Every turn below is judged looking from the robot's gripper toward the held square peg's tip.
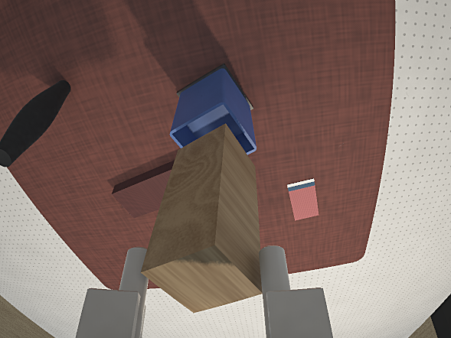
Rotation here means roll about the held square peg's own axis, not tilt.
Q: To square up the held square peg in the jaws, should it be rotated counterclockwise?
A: no
